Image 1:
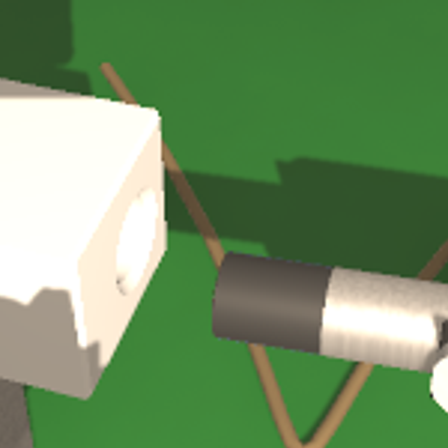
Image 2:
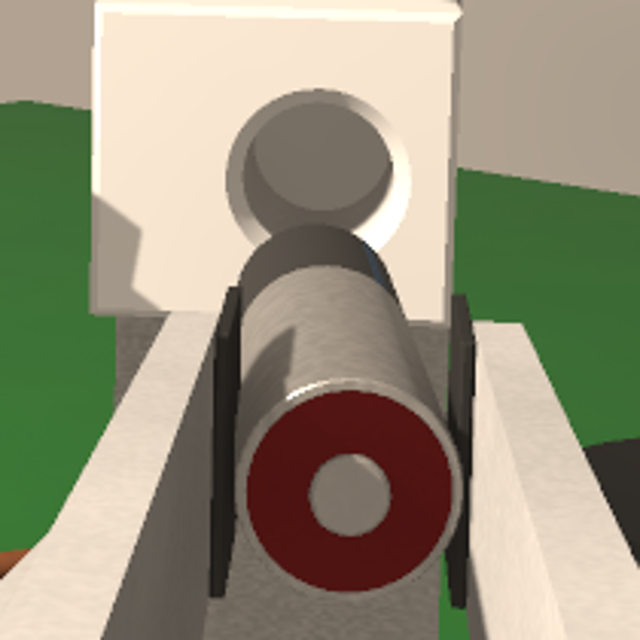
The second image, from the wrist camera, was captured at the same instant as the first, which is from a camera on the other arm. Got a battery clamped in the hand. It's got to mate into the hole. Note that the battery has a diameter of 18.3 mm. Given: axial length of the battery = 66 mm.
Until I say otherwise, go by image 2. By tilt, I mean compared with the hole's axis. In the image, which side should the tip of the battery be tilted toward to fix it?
Right

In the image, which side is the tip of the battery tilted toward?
Left

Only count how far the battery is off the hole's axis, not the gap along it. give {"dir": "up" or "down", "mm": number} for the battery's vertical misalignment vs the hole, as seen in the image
{"dir": "down", "mm": 11}

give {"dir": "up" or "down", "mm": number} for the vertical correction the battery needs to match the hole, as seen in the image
{"dir": "up", "mm": 11}

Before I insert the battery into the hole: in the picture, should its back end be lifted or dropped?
Dropped

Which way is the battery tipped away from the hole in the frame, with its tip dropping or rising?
dropping
